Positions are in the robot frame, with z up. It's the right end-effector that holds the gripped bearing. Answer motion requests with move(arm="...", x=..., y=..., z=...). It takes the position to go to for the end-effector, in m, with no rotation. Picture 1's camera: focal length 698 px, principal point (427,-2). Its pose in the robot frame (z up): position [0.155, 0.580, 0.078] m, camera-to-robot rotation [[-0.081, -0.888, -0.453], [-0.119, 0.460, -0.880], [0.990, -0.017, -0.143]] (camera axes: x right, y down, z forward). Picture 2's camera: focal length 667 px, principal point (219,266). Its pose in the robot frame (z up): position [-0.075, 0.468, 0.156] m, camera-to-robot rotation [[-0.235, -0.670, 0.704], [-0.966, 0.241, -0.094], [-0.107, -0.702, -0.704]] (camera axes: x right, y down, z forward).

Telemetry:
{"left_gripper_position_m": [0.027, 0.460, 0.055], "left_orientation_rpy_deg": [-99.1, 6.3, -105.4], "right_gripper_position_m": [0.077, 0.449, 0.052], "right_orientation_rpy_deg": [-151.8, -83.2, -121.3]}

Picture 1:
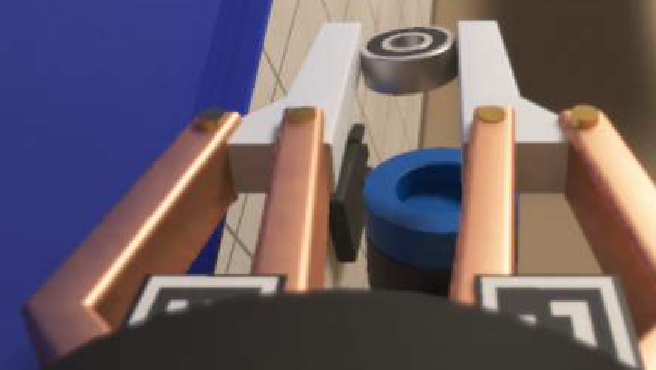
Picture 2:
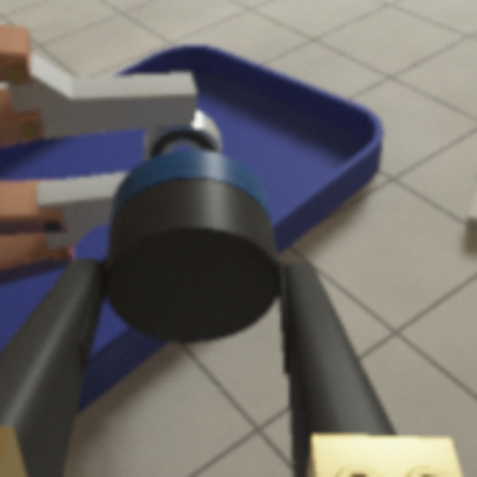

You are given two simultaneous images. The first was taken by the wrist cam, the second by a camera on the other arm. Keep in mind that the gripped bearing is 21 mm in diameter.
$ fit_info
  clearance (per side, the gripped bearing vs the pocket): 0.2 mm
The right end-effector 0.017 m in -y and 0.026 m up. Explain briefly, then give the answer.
Now at [0.077, 0.449, 0.052]
Move by [0.000, -0.017, 0.026]
x: 0.077 + 0.000 = 0.077
y: 0.449 - 0.017 = 0.432
z: 0.052 + 0.026 = 0.078
So: move(arm="right", x=0.077, y=0.432, z=0.078)

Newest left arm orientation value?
[-99.1, 6.3, -105.4]

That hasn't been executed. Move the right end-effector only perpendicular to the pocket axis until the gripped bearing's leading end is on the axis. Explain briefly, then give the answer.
Now at [0.077, 0.449, 0.052]
Move by [-0.001, -0.002, 0.006]
x: 0.077 - 0.001 = 0.076
y: 0.449 - 0.002 = 0.447
z: 0.052 + 0.006 = 0.058
So: move(arm="right", x=0.076, y=0.447, z=0.058)
